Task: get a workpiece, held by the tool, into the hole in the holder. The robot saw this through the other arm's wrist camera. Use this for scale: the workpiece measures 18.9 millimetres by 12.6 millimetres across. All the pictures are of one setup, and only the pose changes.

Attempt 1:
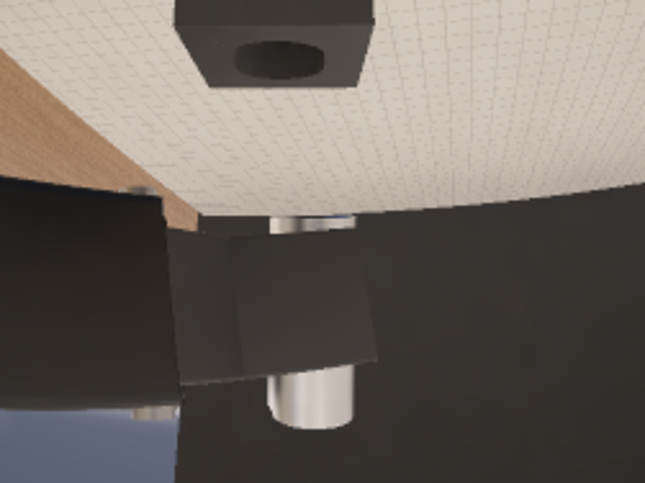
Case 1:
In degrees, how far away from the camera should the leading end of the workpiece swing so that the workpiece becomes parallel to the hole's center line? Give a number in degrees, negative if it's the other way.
4

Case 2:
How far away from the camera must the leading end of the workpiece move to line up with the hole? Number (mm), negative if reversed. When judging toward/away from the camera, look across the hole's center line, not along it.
-3.8

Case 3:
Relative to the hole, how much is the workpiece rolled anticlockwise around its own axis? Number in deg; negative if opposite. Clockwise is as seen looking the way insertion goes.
-11

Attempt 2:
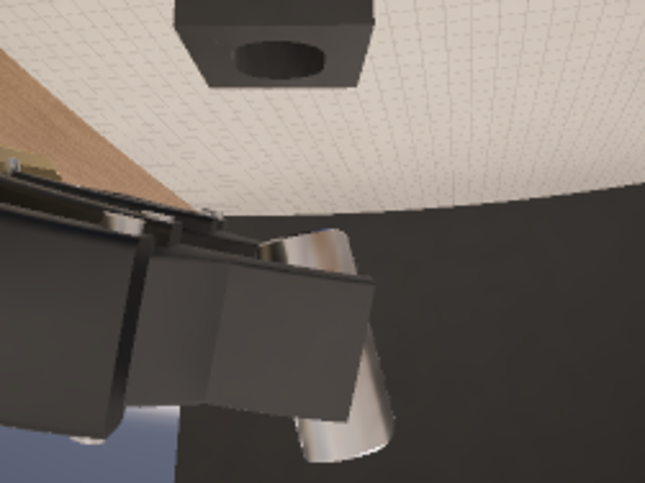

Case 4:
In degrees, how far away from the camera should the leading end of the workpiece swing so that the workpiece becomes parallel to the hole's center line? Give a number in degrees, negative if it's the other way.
-7

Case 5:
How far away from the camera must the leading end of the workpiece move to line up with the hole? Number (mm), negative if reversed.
0.2

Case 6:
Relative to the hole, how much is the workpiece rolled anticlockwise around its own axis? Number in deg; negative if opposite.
16

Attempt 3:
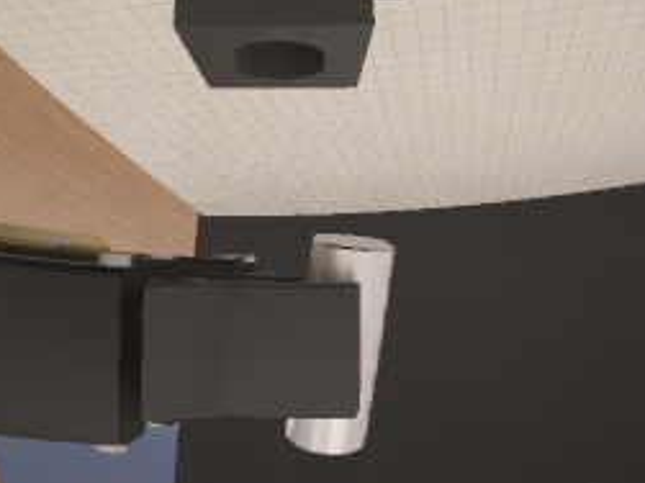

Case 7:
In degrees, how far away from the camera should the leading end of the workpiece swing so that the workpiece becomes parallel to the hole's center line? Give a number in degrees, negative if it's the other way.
7

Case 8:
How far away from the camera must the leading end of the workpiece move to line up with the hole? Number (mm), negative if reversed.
-2.7

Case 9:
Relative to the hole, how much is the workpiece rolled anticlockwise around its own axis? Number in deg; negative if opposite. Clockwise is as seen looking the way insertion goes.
-1

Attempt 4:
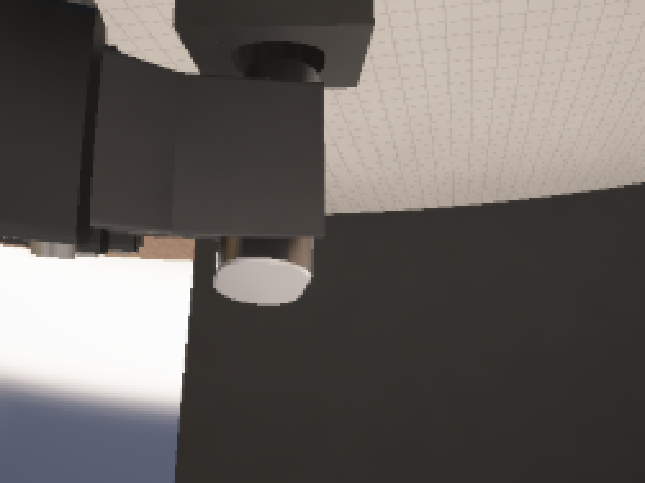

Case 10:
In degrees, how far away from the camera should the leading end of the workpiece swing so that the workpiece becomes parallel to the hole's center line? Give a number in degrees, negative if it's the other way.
-22

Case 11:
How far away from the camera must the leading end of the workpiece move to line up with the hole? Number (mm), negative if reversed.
-1.1

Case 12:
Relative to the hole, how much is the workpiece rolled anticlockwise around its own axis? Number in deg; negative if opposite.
-10

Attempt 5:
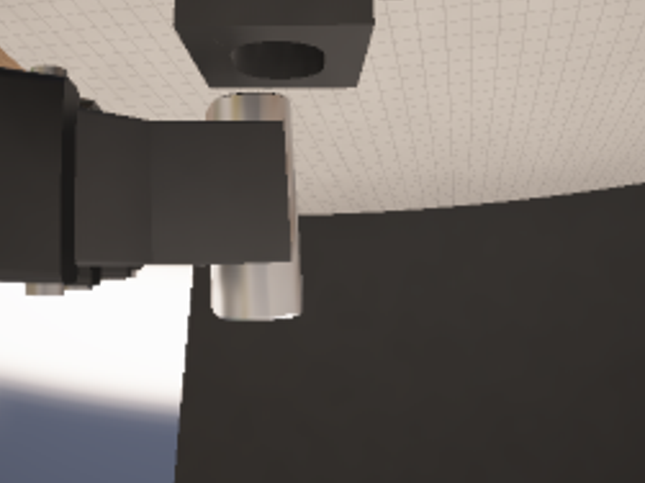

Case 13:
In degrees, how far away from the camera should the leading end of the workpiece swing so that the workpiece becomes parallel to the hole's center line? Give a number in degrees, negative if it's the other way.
0

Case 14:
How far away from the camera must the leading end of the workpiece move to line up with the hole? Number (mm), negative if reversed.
-0.2

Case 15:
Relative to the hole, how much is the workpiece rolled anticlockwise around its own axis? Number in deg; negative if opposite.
-16

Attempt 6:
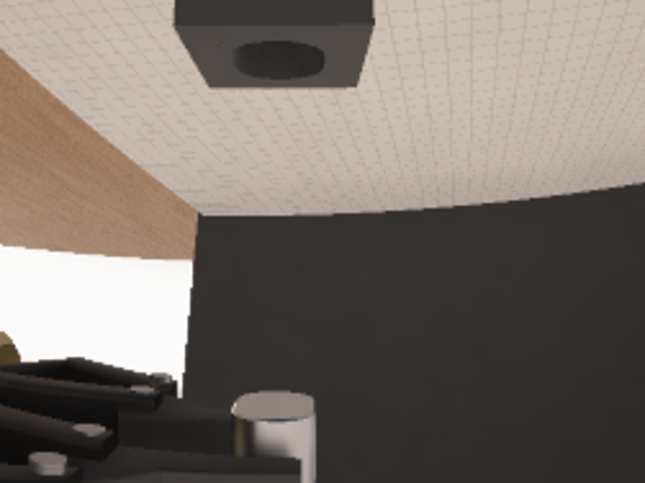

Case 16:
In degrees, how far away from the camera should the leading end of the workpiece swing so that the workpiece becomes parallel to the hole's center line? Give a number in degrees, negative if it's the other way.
0

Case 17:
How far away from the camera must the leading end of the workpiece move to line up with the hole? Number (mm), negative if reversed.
0.0

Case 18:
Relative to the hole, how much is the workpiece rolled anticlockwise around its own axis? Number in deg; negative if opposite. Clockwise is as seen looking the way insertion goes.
0

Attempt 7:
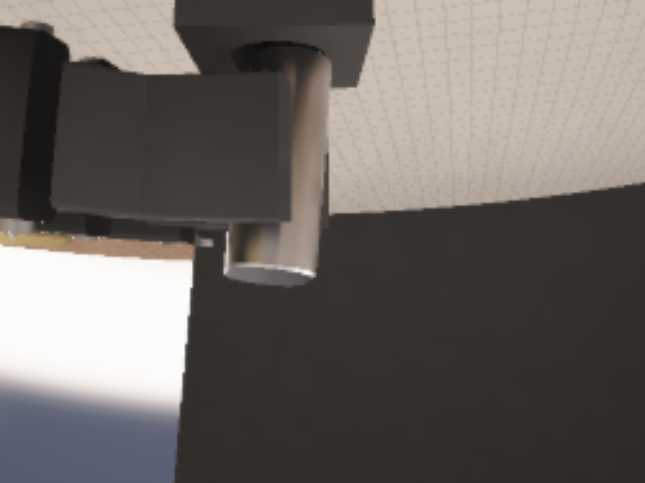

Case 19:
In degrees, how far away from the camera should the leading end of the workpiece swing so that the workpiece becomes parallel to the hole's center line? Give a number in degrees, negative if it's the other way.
-11

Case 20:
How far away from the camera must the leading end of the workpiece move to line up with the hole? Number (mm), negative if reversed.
1.0

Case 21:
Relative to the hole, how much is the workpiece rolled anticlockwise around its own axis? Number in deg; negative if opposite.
-10

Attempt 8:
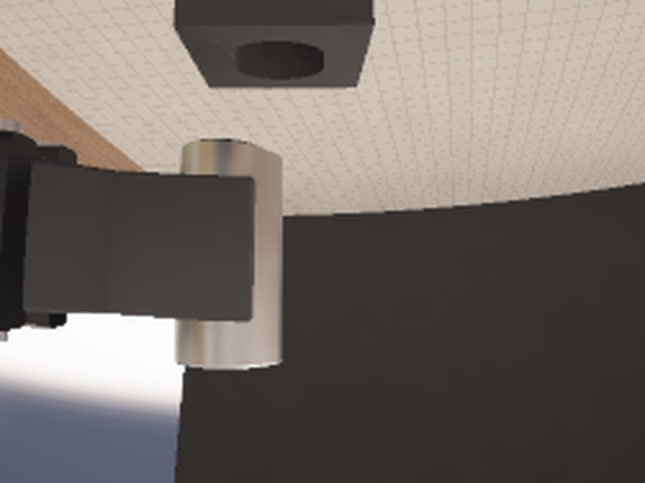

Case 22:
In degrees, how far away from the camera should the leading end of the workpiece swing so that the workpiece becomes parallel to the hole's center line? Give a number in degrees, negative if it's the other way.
-5

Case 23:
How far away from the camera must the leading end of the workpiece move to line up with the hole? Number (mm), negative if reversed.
-0.6

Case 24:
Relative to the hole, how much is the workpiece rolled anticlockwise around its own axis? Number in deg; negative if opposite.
28
